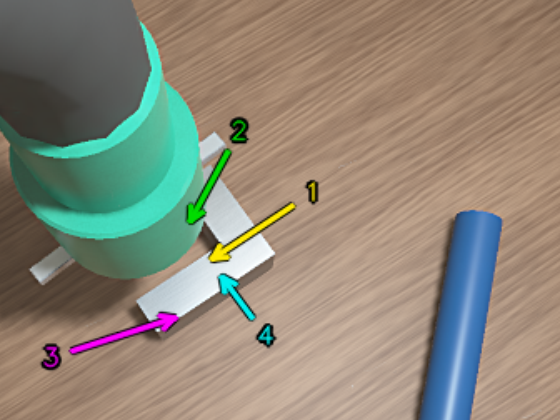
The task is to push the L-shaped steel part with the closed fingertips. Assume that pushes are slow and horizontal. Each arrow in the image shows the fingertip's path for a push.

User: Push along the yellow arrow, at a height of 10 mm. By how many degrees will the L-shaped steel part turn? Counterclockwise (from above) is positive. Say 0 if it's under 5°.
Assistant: 0
